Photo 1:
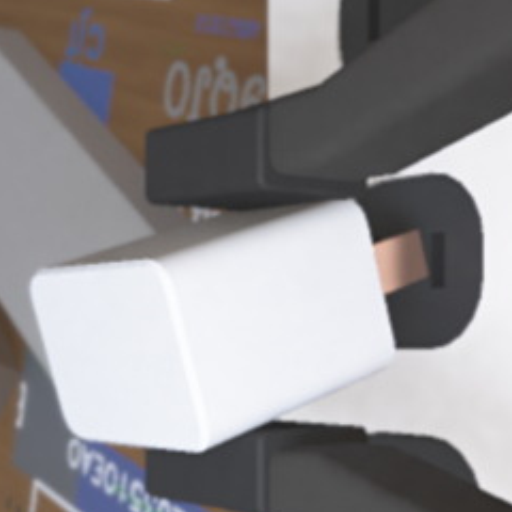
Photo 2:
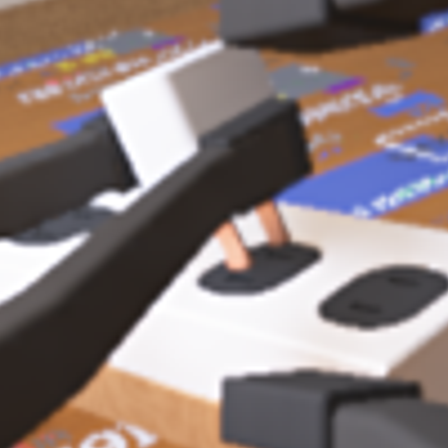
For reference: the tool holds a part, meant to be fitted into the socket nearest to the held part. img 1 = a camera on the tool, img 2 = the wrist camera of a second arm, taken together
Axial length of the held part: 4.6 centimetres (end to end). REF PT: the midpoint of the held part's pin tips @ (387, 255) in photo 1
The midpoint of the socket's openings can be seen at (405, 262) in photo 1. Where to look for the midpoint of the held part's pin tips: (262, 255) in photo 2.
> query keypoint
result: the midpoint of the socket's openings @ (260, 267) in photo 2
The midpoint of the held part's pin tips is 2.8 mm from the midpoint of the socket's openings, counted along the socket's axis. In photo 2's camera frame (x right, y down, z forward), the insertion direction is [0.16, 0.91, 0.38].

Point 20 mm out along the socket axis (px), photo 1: (288, 257)
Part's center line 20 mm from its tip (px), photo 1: (277, 295)
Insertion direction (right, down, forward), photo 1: [0.81, 0.00, 0.59]
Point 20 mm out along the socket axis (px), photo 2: (244, 183)
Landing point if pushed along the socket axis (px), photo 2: (264, 267)
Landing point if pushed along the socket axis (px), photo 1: (402, 255)
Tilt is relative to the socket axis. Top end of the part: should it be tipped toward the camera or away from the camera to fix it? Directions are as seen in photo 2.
toward
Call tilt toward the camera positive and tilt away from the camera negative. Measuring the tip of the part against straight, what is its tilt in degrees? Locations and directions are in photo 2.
+11.4°
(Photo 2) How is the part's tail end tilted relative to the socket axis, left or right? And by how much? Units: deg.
Left, 12.9 degrees
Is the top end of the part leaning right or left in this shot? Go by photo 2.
Left.
